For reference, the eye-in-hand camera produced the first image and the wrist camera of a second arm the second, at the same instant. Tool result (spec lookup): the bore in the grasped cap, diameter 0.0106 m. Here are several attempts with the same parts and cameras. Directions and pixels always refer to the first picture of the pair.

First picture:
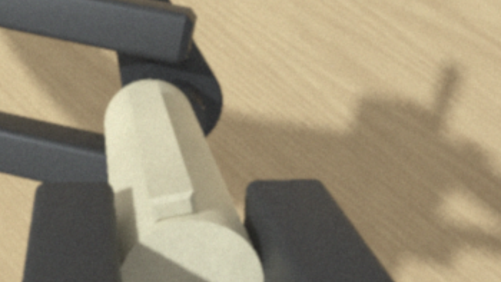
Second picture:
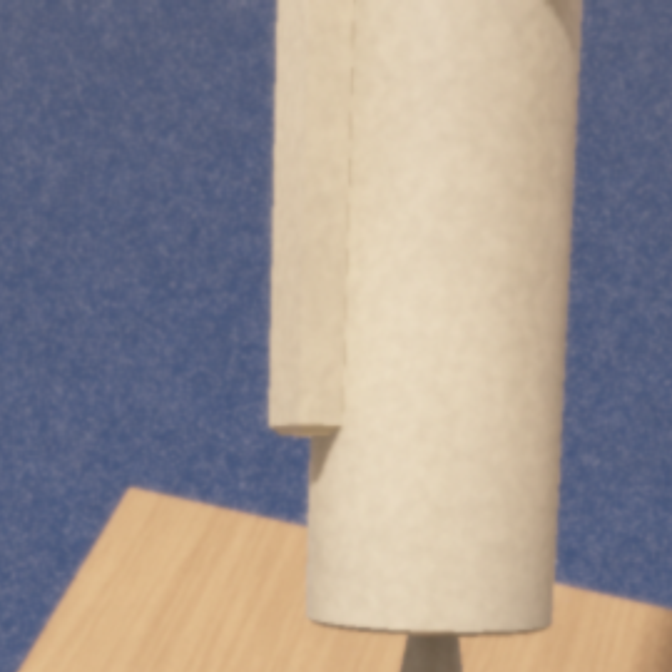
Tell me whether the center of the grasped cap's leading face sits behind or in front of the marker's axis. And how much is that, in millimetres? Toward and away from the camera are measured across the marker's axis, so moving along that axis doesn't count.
3.9 mm in front
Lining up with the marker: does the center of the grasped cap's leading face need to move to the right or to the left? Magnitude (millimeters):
5.0 mm right
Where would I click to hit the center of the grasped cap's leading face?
(148, 122)
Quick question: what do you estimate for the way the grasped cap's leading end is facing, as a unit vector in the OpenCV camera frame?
[-0.01, -0.33, 0.94]

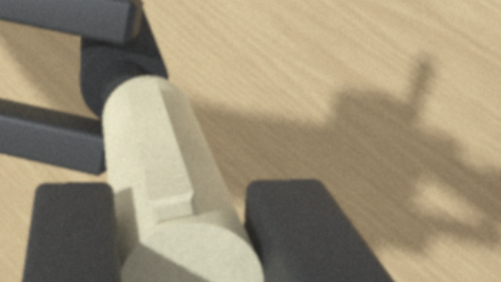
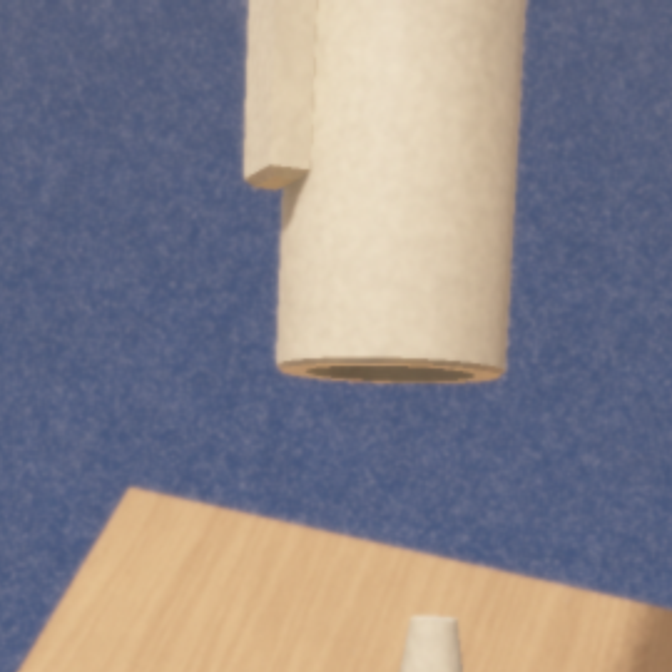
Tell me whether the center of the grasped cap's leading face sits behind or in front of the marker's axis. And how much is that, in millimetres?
2.4 mm in front
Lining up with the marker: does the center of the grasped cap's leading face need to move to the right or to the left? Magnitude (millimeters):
2.7 mm left
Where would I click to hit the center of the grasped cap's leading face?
(147, 118)
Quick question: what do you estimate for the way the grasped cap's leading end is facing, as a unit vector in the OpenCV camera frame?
[-0.01, -0.35, 0.94]

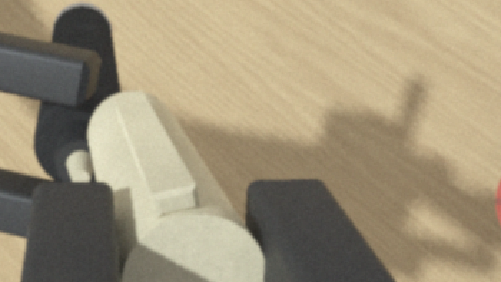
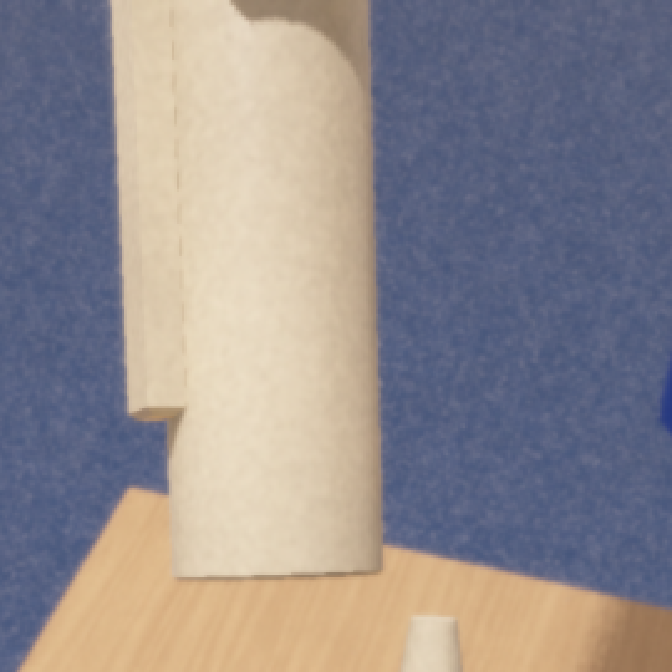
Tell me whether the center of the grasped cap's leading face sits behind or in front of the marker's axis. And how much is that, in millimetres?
7.9 mm in front
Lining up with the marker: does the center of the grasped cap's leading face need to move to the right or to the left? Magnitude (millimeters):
8.9 mm left
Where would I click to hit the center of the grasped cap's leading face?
(132, 133)
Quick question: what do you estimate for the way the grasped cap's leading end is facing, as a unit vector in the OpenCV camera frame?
[-0.06, -0.29, 0.95]
